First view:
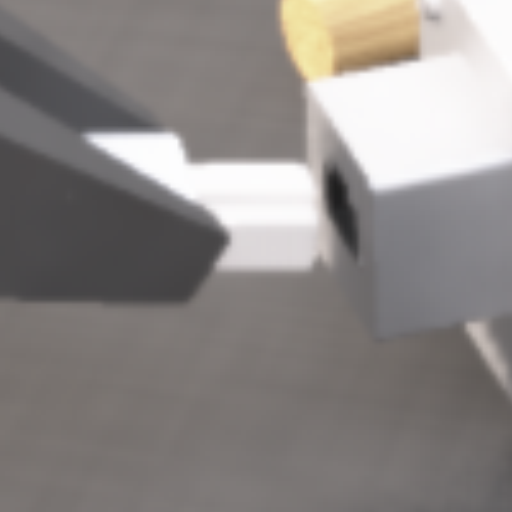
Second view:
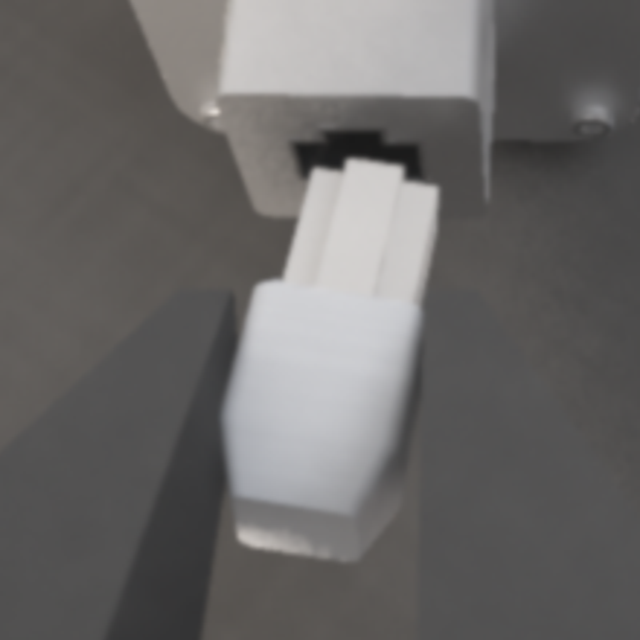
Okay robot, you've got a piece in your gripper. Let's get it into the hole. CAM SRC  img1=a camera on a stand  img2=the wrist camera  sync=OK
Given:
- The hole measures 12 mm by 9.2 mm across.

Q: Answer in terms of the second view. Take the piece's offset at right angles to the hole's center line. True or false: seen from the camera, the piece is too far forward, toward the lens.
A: True

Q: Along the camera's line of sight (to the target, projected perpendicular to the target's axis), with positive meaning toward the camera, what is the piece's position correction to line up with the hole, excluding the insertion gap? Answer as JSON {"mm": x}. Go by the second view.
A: {"mm": -2.5}

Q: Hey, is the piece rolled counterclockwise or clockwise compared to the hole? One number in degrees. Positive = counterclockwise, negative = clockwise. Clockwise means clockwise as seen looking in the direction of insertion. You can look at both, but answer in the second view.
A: -4

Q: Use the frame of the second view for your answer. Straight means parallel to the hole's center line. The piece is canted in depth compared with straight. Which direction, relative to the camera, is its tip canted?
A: Away from the camera

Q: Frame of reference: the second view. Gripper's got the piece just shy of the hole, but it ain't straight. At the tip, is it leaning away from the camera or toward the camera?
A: Away

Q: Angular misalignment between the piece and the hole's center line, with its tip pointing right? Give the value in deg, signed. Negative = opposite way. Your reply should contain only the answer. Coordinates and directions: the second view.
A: 7

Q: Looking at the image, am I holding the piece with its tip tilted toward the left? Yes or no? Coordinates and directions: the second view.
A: No

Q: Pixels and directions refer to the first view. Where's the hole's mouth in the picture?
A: [341, 213]

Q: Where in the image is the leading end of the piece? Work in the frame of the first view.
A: [305, 216]

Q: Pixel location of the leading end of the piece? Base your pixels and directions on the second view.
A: [376, 197]

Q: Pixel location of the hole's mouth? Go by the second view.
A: [359, 161]

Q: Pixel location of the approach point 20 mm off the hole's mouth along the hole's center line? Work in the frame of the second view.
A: [342, 351]

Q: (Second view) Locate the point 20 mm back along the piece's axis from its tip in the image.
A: [332, 380]

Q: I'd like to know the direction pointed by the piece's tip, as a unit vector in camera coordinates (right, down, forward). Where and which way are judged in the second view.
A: [0.17, -0.85, 0.50]

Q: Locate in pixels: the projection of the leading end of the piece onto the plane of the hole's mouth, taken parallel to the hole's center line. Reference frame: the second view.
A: [380, 149]

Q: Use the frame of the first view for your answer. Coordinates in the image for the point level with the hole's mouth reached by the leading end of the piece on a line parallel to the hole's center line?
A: [347, 207]

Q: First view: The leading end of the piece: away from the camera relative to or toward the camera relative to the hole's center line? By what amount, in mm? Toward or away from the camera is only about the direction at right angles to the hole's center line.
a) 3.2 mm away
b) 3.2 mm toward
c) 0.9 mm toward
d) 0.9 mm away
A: b
